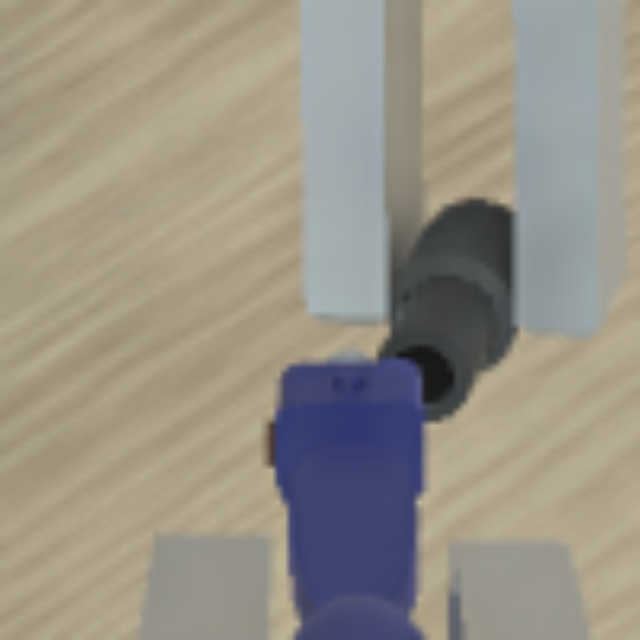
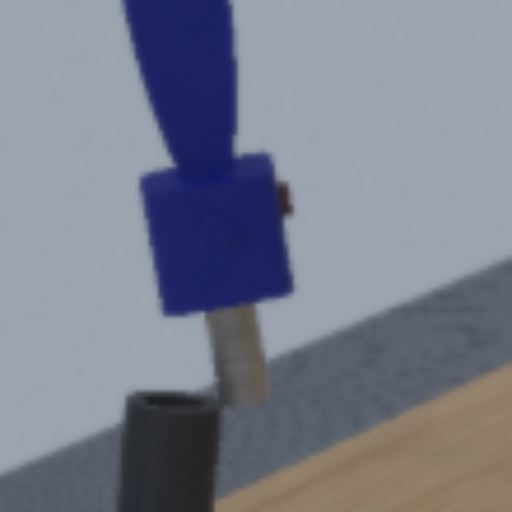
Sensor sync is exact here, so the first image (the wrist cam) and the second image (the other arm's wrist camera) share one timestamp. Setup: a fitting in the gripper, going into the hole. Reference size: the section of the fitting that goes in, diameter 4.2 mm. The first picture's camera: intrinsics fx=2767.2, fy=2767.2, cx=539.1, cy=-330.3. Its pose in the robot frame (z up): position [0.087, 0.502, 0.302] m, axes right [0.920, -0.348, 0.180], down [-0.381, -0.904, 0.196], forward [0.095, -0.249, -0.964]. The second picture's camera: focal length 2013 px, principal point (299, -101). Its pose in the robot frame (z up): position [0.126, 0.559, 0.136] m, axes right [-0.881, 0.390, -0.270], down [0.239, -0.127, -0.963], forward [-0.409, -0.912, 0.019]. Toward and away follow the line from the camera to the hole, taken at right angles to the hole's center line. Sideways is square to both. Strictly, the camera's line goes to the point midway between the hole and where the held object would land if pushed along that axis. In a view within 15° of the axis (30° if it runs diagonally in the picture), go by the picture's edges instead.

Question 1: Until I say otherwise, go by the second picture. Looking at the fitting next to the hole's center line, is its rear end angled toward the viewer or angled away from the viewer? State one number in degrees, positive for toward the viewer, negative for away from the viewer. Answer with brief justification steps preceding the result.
If it were straight, the fitting would be seen about 78° from end-on
It's seen about 69° from end-on
Its rear end leans 78 - 69 = 9° toward the viewer, so its tip points away from the viewer
Answer: 9
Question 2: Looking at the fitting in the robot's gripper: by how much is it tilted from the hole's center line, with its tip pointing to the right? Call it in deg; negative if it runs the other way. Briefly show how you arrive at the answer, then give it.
Tip at (245, 397)
30 mm back along its center line: (183, 37)
If it were straight, that would be at (277, 27)
The difference has a component of 92.1 px to the left
At about 12.45 px/mm, that's 92.1 / 12.45 = 7.4 mm
Its rear end leans asin(7.4 / 30) = 14° that way, so its tip points to the right
Answer: 14
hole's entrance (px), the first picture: (422, 376)
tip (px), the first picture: (349, 374)
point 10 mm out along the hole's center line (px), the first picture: (393, 435)
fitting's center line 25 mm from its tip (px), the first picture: (352, 483)
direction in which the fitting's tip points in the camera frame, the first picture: [-0.08, -0.05, 1.00]
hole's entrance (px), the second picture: (174, 400)
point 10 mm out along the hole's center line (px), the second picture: (185, 276)
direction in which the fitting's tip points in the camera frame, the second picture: [0.16, 0.98, 0.13]
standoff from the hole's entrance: 0.7 mm
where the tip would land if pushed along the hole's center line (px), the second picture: (244, 406)
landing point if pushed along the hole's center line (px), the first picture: (351, 370)
